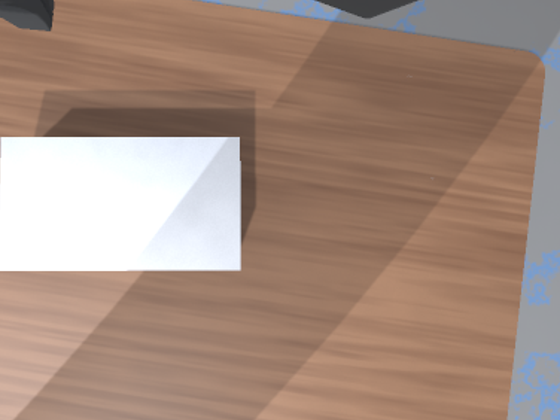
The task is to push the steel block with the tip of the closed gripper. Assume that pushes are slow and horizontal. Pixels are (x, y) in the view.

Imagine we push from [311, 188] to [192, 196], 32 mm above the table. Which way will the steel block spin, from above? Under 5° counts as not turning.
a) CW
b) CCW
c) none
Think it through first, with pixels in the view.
In the view, it goes mostly left.
The center of mass is at [126, 203].
The push's line passes through the center of mass.
Pushing left, through the center of mass, slides it with almost no turn.
Answer: c
